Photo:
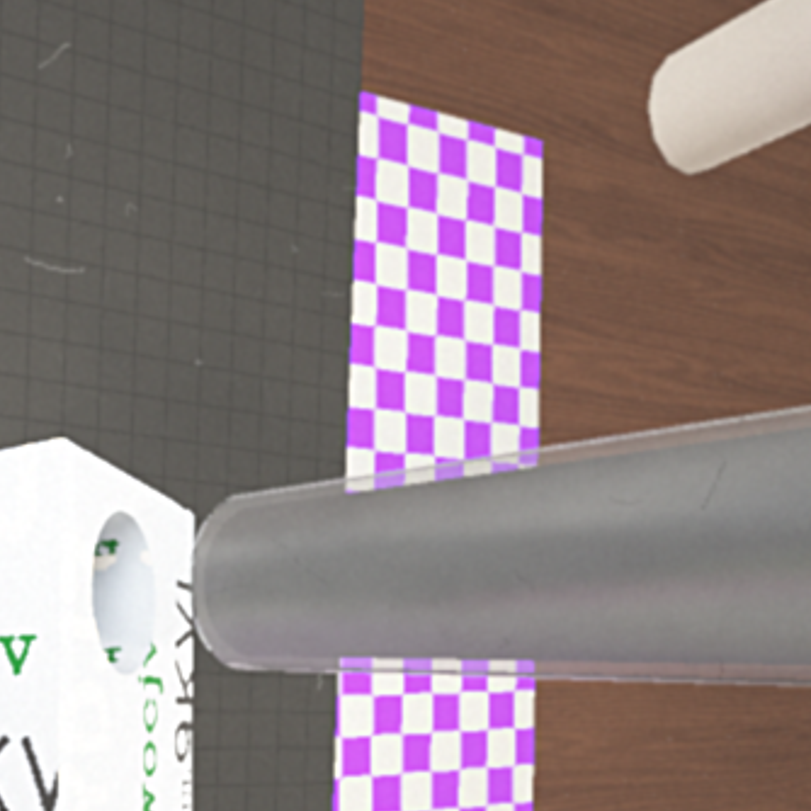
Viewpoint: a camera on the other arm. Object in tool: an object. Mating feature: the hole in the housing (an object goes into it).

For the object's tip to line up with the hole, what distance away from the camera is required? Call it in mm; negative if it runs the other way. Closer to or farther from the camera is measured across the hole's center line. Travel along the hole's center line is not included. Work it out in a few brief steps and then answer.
Tip at [235, 583], hole at [125, 593]
Gap along the axis ≈ 11.9 mm
Pushed straight in, it lands at [106, 593]
Its miss has a component of 19.9 px toward the camera
Scale that way ≈ 4.13 px/mm
Offset = 19.9 / 4.13 = 4.8 mm
=> 4.8
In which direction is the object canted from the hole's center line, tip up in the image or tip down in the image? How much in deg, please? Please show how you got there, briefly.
Tip at [235, 583]
30 mm back along its center line: [707, 553]
If it were straight, that would be at [715, 546]
The difference has a component of 6.9 px down in the image
At about 16.45 px/mm, that's 6.9 / 16.45 = 0.4 mm
Its tail end leans asin(0.4 / 30) = 1° that way, so its tip points up in the image
=> up, 1°
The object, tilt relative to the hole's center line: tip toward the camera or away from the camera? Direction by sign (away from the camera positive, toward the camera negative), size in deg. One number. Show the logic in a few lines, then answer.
If it were straight, the object would be seen about 74° from end-on
It's seen about 57° from end-on
Its tail end leans 74 - 57 = 17° toward the camera, so its tip points away from the camera
=> 17
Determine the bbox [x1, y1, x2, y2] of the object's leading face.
[187, 505, 277, 660]
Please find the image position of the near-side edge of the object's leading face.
[187, 586]
